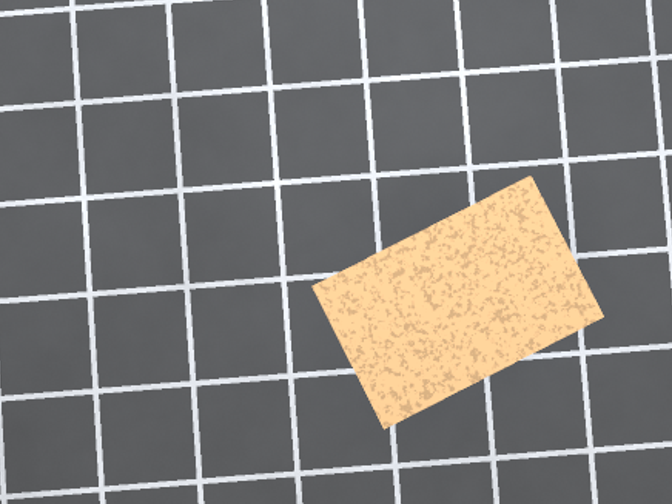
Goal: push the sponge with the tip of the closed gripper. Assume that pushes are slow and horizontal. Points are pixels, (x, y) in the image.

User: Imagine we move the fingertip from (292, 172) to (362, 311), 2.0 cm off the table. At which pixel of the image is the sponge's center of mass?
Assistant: (457, 304)

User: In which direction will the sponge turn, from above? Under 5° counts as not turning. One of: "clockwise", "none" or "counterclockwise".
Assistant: counterclockwise
